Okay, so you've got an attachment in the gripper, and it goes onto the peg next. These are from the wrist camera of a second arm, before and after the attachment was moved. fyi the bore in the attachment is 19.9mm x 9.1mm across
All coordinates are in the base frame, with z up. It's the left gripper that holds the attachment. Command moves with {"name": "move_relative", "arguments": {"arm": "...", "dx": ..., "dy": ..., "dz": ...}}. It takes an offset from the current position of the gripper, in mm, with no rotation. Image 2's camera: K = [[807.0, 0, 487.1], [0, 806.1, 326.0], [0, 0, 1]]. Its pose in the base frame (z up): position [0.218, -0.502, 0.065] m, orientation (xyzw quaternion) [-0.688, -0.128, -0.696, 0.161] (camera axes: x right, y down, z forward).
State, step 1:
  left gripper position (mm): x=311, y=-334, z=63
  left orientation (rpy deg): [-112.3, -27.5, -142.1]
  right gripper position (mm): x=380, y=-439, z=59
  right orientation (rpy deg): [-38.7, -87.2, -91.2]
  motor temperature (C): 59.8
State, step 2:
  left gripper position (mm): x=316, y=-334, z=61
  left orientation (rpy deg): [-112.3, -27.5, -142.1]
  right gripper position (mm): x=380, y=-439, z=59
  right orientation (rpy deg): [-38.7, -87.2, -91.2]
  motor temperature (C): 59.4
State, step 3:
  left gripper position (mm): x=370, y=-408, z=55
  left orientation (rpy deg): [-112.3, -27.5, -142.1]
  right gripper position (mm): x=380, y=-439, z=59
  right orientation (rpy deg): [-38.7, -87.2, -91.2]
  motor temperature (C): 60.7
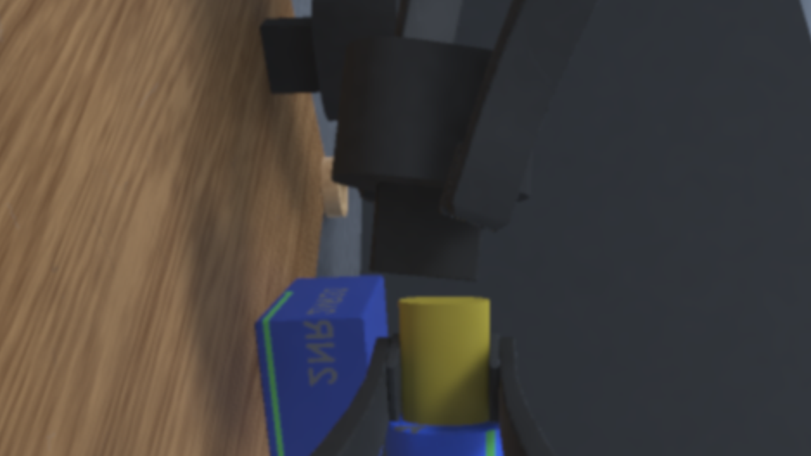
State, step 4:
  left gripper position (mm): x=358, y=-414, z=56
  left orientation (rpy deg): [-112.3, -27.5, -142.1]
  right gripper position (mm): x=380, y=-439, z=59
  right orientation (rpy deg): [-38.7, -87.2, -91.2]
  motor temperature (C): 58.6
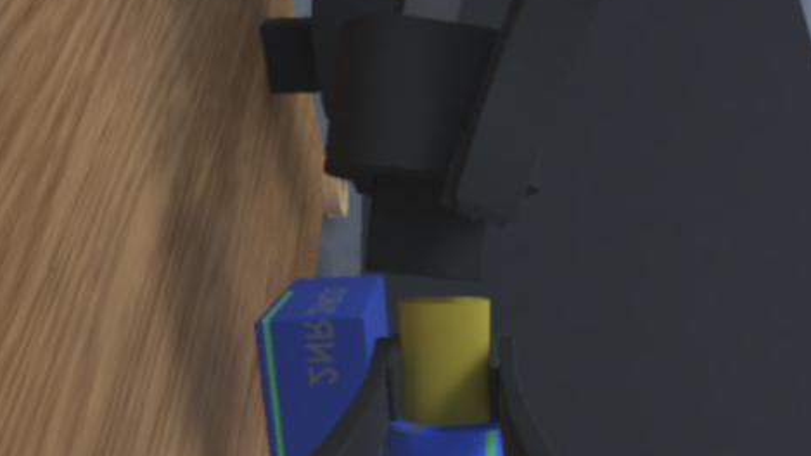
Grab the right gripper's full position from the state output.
x=380, y=-439, z=59
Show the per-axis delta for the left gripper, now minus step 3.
x=-12, y=-6, z=1
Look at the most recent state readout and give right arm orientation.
[-38.7, -87.2, -91.2]
